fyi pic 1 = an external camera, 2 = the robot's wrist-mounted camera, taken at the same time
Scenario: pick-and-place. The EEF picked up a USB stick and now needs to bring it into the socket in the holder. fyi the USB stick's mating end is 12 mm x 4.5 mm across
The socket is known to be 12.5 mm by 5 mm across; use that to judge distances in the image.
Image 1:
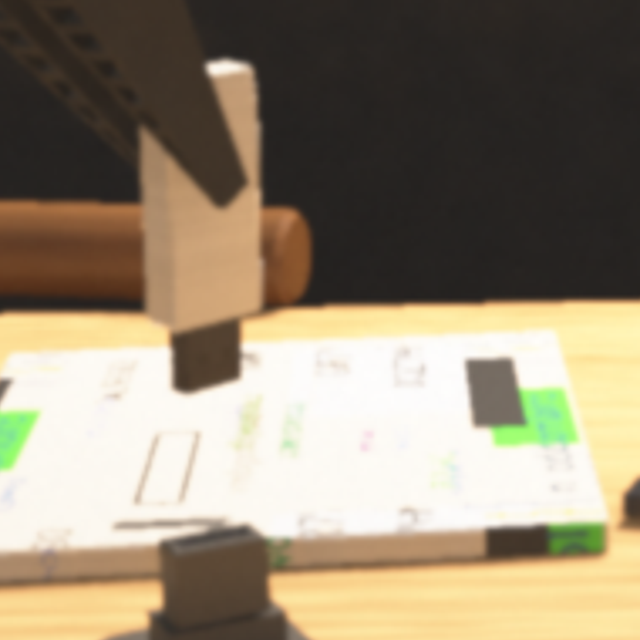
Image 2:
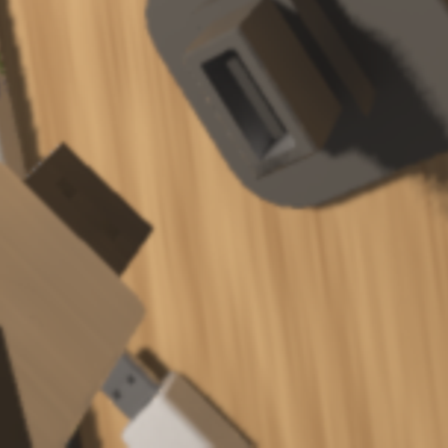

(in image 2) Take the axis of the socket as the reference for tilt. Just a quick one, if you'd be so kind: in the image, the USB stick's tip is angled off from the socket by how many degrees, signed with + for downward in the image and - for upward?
+2°

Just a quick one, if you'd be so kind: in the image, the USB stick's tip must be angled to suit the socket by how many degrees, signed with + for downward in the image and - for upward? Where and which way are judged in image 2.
-2°

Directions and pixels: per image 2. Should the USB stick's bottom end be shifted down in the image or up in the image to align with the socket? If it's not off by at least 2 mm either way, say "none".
Up

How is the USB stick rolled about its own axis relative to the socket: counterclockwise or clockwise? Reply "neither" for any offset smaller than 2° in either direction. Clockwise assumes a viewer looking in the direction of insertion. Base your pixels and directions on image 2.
Counterclockwise

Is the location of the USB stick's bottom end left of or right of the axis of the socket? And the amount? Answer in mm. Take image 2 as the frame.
Left, 8.7 mm

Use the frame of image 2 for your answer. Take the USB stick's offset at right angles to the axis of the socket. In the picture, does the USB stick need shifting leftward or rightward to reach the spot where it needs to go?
It needs shifting rightward.

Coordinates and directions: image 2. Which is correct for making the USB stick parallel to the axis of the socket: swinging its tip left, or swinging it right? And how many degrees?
Right, 1°

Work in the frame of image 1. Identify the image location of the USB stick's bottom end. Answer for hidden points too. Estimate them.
(207, 385)

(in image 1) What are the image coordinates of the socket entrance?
(213, 536)

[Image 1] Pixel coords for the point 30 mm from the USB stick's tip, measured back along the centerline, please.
(201, 211)

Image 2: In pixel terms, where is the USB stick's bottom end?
(96, 197)

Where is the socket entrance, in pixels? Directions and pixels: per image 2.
(246, 104)

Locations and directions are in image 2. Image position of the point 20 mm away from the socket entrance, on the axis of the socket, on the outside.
(191, 181)

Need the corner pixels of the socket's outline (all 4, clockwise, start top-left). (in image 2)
(198, 64), (233, 46), (297, 145), (260, 162)

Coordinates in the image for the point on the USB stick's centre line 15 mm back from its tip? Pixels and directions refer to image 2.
(34, 270)

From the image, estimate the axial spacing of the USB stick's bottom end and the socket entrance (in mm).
23.1 mm

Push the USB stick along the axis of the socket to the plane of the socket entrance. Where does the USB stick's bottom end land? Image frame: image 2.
(173, 109)

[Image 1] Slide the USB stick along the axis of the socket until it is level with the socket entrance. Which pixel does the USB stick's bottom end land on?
(214, 518)
